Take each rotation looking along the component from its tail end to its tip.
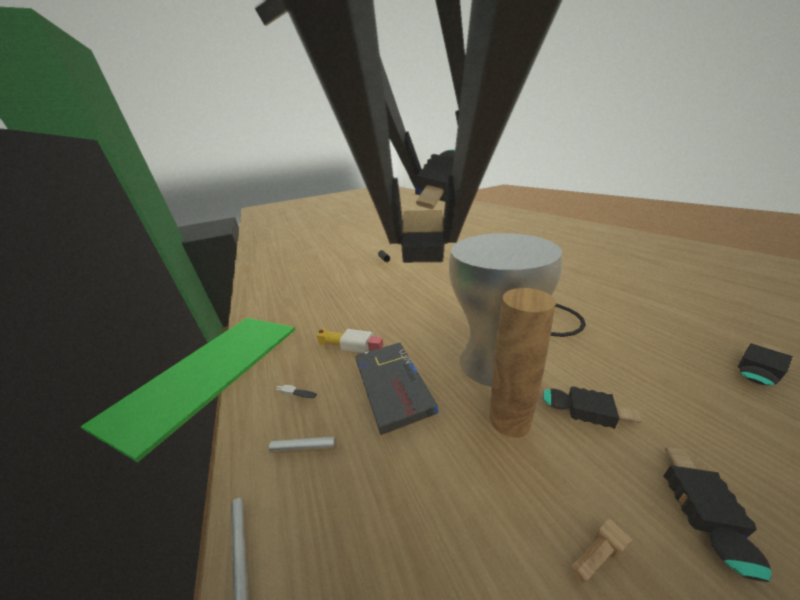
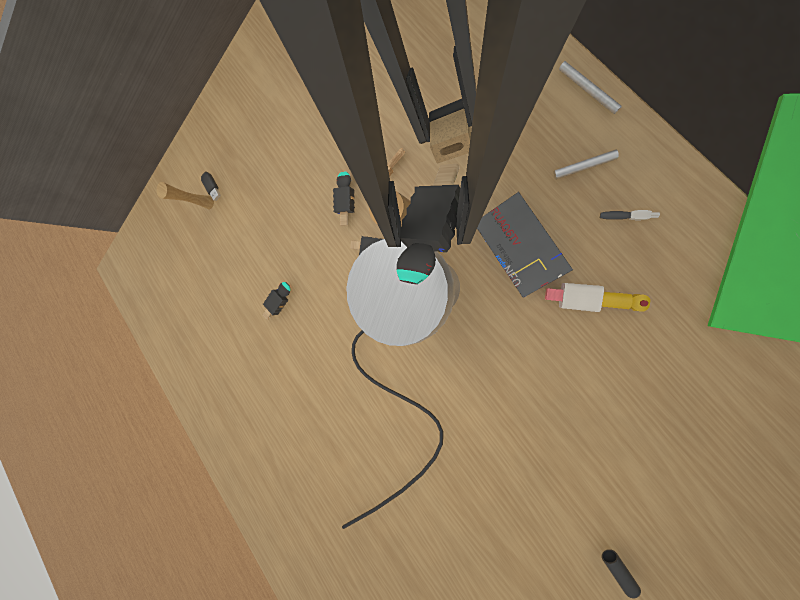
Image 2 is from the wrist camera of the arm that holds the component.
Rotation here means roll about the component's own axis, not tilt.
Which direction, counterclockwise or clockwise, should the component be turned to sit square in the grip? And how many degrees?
Clockwise, 24°
